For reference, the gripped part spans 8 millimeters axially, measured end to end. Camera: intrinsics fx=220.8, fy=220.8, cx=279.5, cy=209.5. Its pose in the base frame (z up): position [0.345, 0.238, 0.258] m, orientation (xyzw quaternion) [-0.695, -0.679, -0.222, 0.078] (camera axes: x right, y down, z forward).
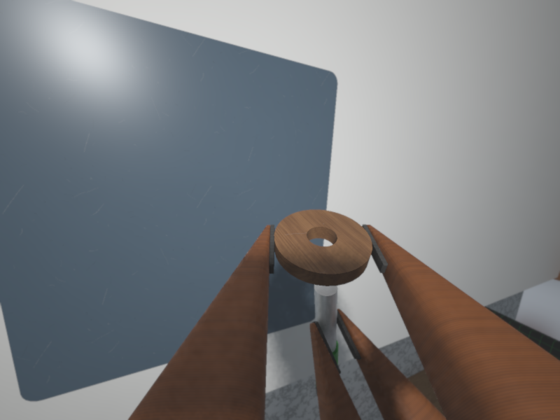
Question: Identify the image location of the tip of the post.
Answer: [325, 286]
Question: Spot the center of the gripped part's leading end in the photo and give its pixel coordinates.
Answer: [320, 247]
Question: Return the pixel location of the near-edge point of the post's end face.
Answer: [325, 296]
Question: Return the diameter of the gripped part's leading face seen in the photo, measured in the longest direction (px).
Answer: 95
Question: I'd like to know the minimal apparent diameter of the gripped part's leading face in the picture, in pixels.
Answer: 64
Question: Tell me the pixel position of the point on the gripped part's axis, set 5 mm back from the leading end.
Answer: [321, 240]
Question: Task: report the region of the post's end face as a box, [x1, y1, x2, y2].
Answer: [314, 278, 337, 296]
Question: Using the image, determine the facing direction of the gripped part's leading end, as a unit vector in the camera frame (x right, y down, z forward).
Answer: [-0.01, 0.83, 0.56]
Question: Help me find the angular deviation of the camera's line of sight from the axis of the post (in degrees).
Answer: 44
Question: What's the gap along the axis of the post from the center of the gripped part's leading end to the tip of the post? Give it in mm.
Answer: 26.4 mm
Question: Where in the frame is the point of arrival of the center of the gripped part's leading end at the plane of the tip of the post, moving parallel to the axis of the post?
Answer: [320, 287]
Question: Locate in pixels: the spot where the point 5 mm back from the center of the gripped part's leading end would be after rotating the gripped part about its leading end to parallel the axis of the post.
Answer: [319, 239]
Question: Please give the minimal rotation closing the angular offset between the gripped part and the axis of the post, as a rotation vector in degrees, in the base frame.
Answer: [2, -9, 2]
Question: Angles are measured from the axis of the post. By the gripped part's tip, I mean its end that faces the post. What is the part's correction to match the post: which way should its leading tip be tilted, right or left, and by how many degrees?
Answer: Right, 7 degrees
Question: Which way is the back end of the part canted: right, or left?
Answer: It's canted right.
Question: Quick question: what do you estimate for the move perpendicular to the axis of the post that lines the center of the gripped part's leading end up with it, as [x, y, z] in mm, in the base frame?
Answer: [-0.3, 2.3, 1.3]
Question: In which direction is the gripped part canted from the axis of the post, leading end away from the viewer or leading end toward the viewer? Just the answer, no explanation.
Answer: Away
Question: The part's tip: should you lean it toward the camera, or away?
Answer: toward
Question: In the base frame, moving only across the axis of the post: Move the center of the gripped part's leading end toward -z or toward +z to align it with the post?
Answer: +z
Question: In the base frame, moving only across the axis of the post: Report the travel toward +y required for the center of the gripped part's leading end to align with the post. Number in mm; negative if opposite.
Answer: 2.3
